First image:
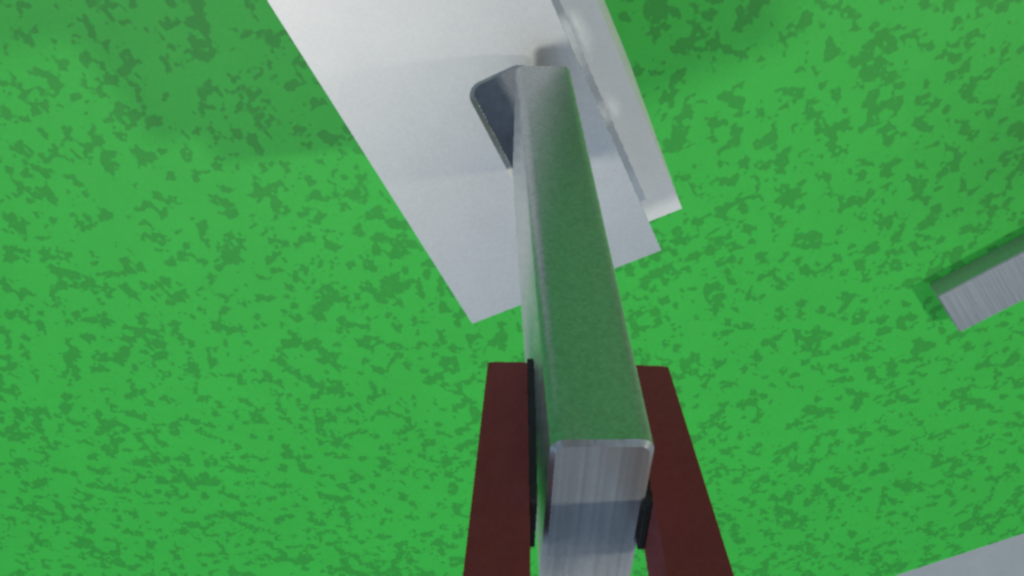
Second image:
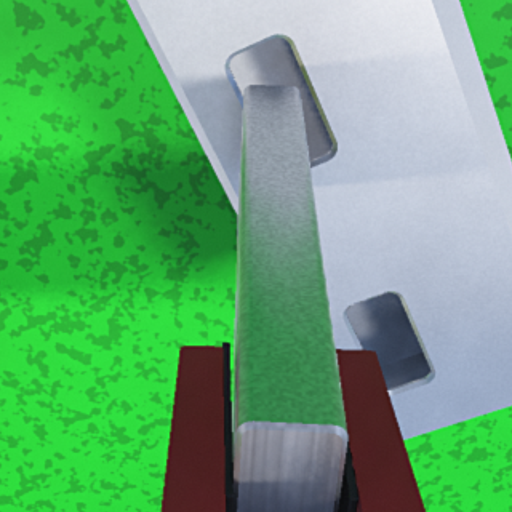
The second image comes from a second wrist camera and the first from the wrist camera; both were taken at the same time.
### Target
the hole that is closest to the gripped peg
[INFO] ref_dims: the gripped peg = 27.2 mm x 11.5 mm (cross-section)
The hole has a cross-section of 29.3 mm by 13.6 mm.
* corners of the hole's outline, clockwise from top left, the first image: (469, 90), (524, 65), (576, 172), (524, 194)
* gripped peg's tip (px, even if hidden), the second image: (268, 146)
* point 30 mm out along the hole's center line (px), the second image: (290, 169)
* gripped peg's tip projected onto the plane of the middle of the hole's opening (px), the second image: (267, 132)
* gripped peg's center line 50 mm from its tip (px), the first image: (557, 253)

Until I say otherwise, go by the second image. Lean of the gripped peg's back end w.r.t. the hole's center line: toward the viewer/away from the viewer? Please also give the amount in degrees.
toward, 2°

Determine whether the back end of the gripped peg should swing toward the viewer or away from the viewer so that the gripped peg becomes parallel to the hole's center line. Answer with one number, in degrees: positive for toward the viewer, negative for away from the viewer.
-2

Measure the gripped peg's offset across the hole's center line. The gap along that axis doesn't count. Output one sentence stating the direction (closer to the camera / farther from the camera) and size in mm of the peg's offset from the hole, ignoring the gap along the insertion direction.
The peg is 5.0 mm farther from the camera.

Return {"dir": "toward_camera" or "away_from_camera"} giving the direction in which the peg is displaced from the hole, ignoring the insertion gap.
{"dir": "away_from_camera"}
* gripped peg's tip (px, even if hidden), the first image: (540, 124)
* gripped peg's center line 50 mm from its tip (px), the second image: (273, 265)
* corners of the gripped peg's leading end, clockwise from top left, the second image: (246, 86), (297, 88), (288, 203), (240, 201)
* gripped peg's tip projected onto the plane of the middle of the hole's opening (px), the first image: (538, 110)

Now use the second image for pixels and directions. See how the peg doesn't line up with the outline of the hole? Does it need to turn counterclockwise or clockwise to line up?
counterclockwise

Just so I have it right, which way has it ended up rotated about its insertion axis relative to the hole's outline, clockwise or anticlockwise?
Clockwise
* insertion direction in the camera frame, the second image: [0.02, -0.53, 0.85]

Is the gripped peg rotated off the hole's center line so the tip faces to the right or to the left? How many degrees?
right, 1°

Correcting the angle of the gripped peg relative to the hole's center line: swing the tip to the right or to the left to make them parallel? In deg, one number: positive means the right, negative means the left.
-1

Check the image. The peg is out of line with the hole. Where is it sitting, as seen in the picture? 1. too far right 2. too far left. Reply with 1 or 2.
2

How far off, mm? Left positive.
3.8 mm
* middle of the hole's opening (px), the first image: (524, 133)
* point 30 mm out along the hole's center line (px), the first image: (528, 196)
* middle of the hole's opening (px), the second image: (282, 108)
